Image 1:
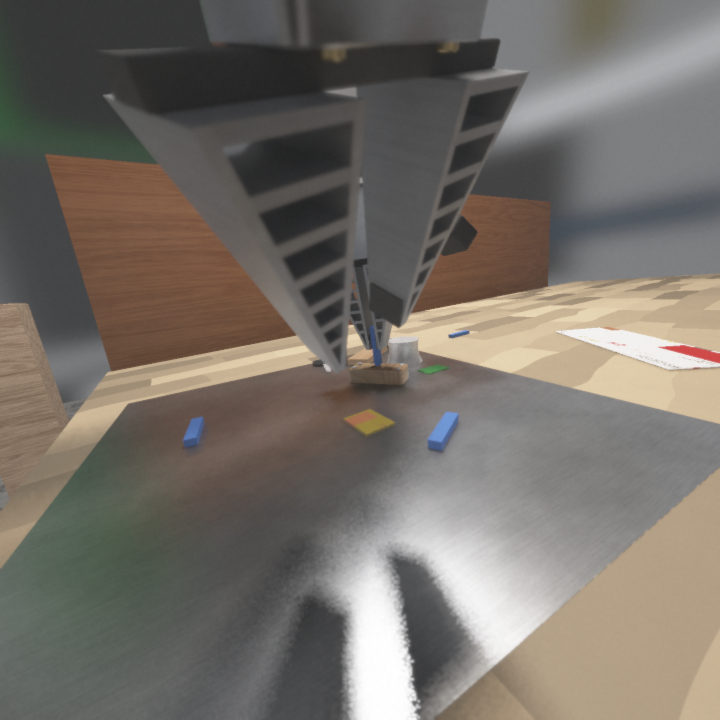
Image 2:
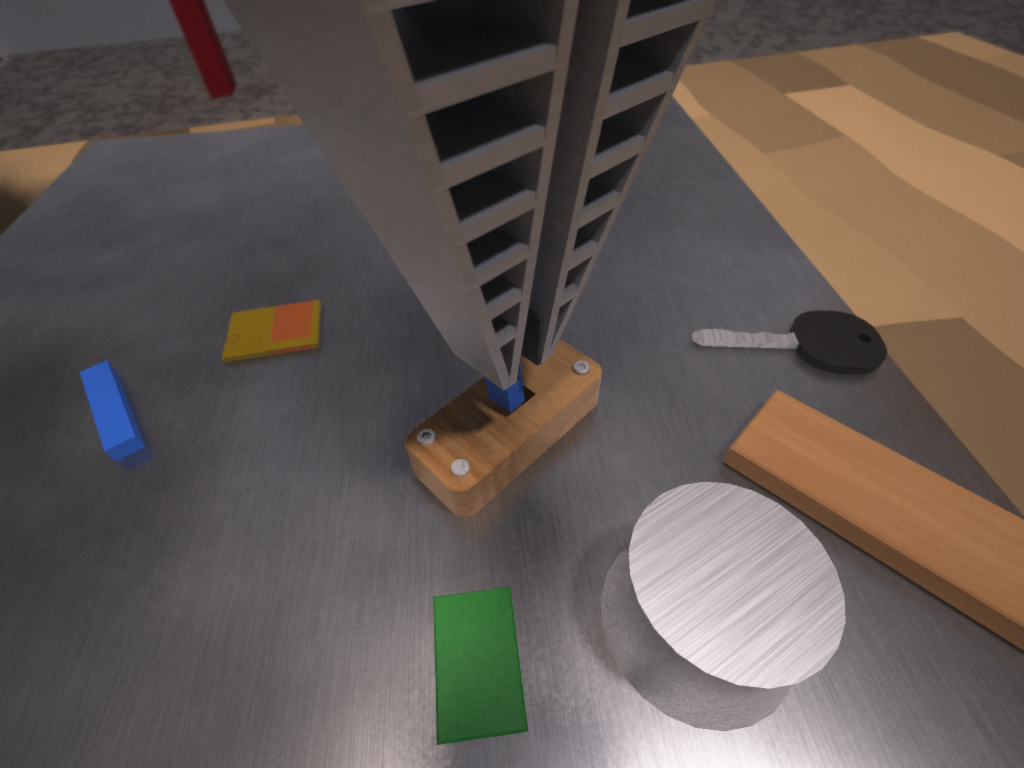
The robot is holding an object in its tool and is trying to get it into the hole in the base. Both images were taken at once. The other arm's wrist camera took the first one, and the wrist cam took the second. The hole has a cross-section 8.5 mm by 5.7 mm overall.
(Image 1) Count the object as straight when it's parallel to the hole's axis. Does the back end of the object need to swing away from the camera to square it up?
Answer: Yes
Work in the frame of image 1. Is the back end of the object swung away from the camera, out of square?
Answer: No
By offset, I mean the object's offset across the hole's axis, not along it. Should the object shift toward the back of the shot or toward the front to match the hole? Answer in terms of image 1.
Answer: Toward the back
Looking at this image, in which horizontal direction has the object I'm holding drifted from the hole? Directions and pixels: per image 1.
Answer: To the right.
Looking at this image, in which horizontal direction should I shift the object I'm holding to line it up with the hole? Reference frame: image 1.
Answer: To the left.
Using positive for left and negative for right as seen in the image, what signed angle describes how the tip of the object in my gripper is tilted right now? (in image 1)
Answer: -2°
